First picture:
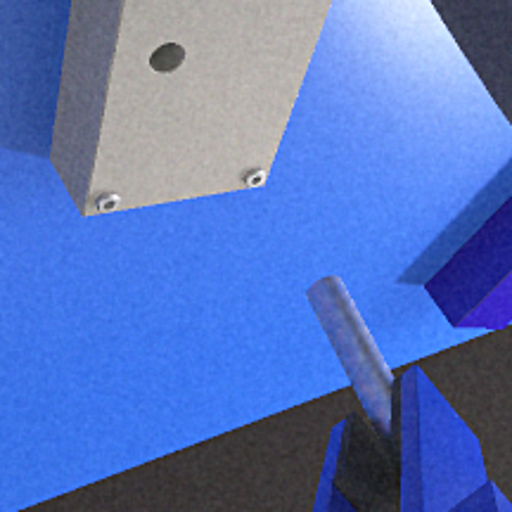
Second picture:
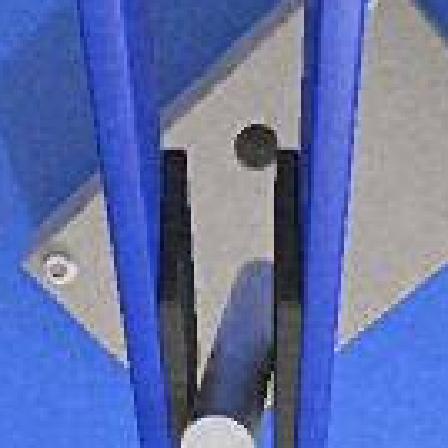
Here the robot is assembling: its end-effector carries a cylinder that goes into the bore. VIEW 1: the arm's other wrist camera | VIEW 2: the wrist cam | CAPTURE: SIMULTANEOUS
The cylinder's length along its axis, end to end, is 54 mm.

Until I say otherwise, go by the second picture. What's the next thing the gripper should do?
Swing the cylinder's tail end 5° right and 2° away from the camera, pivoting on its tip. Shift the cylinder 0.7 mm left and 0.9 mm toward the camera. Then slide it straight in.
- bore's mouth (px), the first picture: (167, 58)
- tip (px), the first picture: (323, 287)
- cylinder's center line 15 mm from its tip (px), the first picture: (355, 348)
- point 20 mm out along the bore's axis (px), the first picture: (207, 119)
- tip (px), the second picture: (261, 286)
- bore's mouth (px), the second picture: (256, 146)
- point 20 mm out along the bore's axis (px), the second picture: (256, 178)
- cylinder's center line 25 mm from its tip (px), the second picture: (244, 350)
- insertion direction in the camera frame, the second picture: [0.00, -0.51, 0.86]
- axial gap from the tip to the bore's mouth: 69.3 mm
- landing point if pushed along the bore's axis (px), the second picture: (260, 151)
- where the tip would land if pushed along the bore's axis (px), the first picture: (171, 58)
